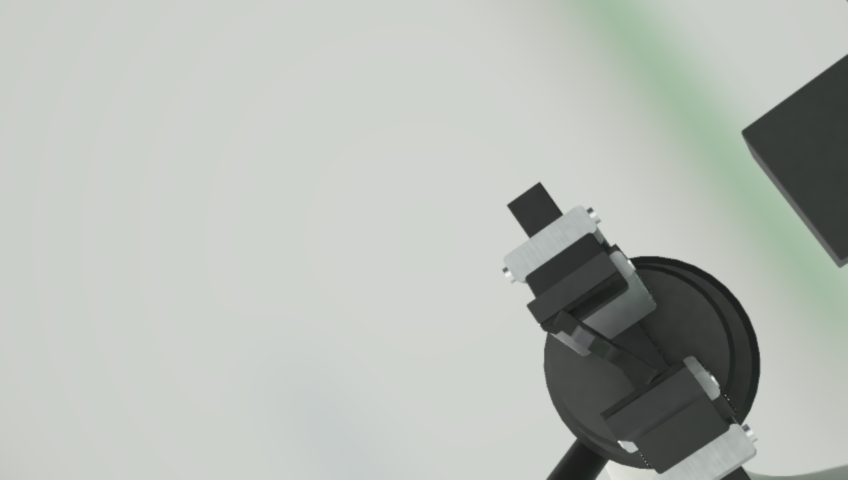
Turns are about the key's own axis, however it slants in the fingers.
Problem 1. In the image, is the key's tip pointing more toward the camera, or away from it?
Toward
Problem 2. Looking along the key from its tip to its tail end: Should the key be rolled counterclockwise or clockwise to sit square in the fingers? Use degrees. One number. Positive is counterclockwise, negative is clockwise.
-23
